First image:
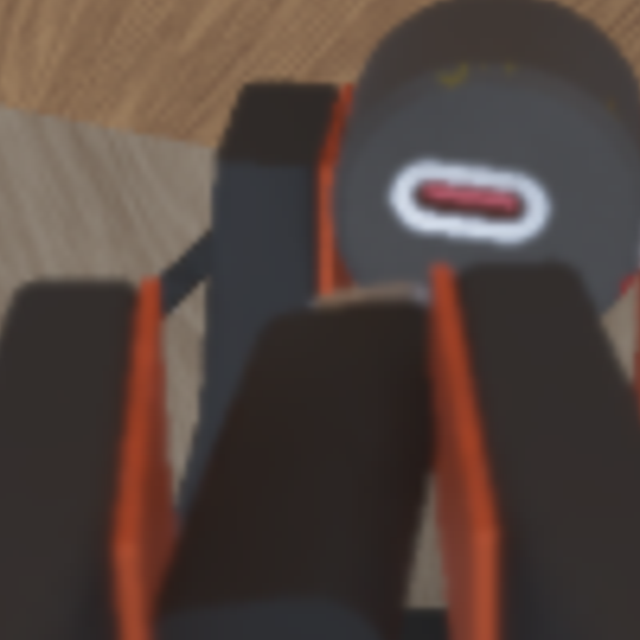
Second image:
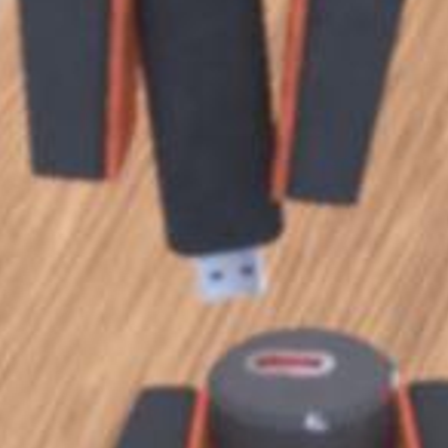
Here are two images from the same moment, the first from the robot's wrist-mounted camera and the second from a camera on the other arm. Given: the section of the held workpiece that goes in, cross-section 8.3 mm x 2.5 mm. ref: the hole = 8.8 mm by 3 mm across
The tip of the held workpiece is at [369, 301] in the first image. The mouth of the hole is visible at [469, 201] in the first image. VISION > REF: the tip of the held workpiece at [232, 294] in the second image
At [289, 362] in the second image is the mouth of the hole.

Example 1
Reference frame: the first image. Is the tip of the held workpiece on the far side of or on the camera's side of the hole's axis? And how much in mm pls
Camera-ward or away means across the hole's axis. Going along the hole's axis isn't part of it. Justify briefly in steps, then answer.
The first image: leading end at [369, 301], hole at [469, 201]
The second image: leading end at [232, 294], hole at [289, 362]
Let g be the gap along the axis, d the offset away from the first image's camera, and s the offset to the right in the first image
s ≈ -6.0 mm
In the first image it looks 7.6 mm out along the axis: 0.44 g + 0.9 d + 0.04 s = 7.6
In the second image it looks 8.3 mm out along the axis: 0.87 g - 0.49 d - 0.07 s = 8.3
Solving: g = 10.9 mm, d = 3.4 mm
So: 3.4 mm to the far side

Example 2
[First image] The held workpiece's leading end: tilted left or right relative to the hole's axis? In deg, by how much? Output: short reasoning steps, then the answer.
Leading end at [369, 301]
30 mm back along its center line: [294, 554]
If it were straight, that would be at [322, 559]
The difference has a component of 29.0 px left
At about 17.68 px/mm, that's 29.0 / 17.68 = 1.6 mm
Its back end leans asin(1.6 / 30) = 3° that way, so its leading end points right
So: 3° right

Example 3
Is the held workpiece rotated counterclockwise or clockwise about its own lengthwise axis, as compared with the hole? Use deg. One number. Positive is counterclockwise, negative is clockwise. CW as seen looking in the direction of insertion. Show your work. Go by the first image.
Across its leading end, its midline runs from [313, 310] to [426, 293]
Matched to the hole, that would run from [311, 292] to [427, 311]
So it's rolled about 20° counterclockwise
So: +20

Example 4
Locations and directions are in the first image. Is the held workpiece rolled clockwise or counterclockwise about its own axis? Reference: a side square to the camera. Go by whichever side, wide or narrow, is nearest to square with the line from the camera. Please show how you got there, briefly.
Across its leading end, its midline runs from [313, 310] to [426, 293]
Square to the camera, that would run from [313, 284] to [426, 319]
So it's rolled about 29° counterclockwise
So: Counterclockwise

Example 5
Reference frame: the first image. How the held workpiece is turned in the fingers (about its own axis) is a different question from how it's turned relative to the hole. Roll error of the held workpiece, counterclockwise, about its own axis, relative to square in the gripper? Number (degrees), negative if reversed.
+13

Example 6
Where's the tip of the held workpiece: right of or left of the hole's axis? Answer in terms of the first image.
Left

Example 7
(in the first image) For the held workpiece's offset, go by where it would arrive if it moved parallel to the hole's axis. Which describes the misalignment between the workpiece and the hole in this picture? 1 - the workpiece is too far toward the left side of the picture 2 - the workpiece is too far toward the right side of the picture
1

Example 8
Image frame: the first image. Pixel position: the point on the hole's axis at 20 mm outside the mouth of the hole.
[455, 338]

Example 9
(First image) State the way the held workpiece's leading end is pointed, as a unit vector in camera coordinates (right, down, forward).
[0.18, -0.35, 0.92]

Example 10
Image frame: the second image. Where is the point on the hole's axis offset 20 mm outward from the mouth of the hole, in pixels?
[284, 214]

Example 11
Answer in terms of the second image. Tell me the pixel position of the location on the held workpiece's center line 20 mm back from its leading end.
[213, 132]

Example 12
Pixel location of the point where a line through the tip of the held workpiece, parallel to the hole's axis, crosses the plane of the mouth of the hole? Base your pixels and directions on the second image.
[237, 374]

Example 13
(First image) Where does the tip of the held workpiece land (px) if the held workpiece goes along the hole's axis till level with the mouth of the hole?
[382, 229]

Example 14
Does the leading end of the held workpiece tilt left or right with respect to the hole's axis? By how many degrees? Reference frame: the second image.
3° right

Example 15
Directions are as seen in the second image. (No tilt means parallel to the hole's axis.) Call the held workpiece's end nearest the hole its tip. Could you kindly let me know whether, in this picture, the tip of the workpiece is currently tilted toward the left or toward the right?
The tip is tilted toward the right.
